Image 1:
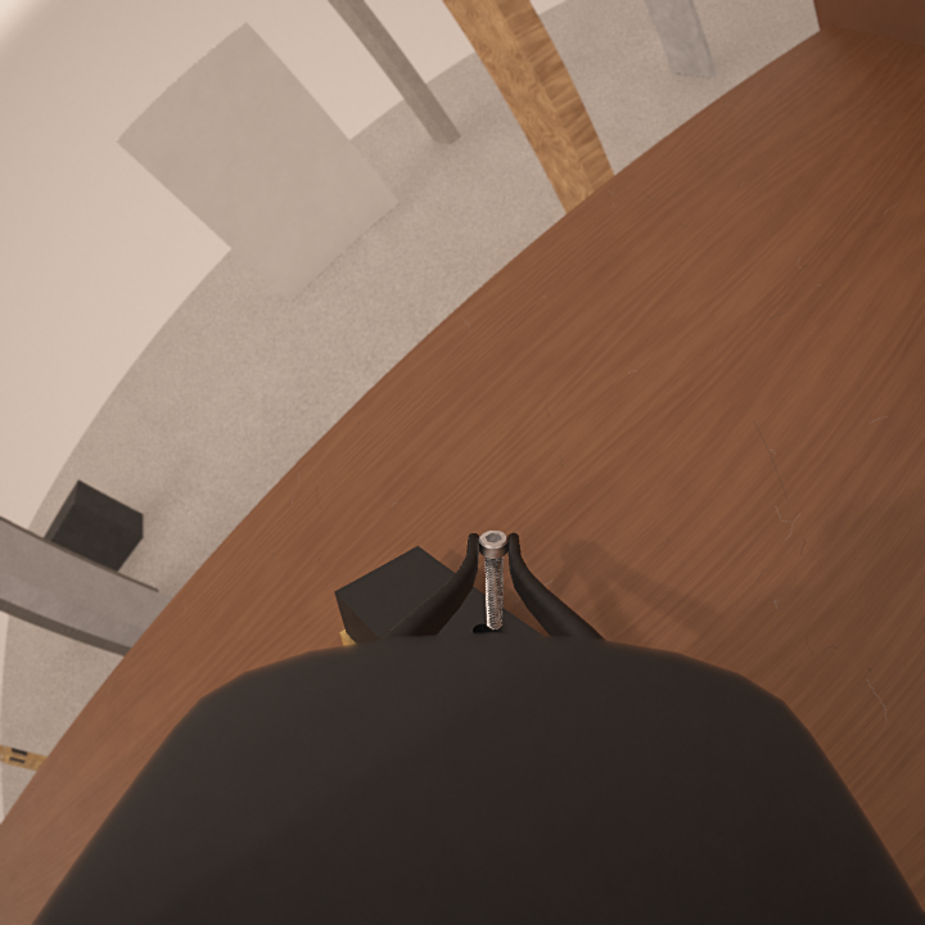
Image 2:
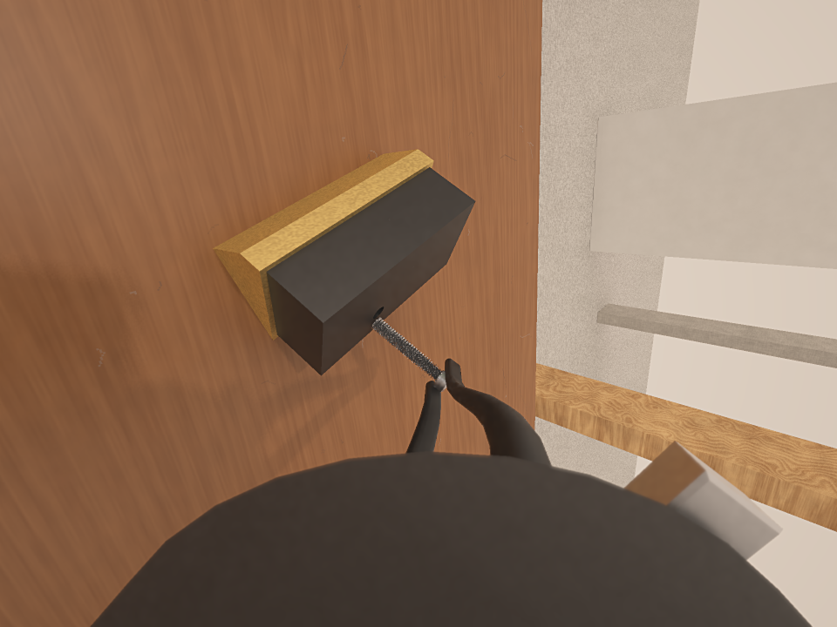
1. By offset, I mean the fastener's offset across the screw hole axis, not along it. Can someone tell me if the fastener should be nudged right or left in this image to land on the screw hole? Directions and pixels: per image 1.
It should be nudged left.
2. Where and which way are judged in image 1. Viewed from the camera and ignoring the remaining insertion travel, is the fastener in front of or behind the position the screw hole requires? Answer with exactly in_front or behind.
behind
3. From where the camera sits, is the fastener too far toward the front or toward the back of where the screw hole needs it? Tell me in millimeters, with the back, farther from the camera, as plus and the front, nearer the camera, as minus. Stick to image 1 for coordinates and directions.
+2.3 mm
